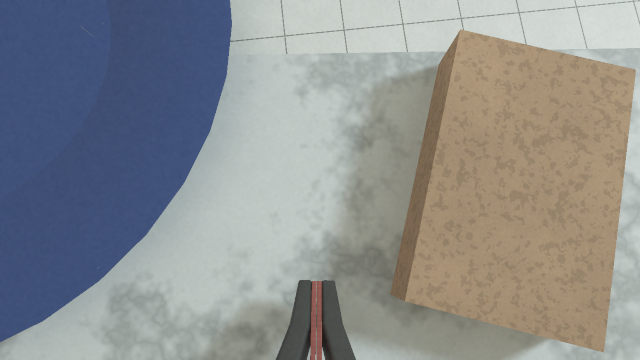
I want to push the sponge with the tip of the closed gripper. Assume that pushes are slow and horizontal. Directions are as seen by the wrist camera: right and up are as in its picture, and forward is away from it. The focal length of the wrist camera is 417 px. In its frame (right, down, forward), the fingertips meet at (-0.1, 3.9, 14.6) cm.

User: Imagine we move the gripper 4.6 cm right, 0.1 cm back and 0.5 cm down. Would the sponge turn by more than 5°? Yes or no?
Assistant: Yes

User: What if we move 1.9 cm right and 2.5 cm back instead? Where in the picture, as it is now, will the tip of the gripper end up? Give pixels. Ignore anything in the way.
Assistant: (383, 315)

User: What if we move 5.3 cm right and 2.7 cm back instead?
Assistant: (503, 317)

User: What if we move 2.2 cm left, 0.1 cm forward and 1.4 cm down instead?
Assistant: (255, 331)

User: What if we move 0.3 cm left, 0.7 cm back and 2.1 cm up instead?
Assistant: (307, 235)
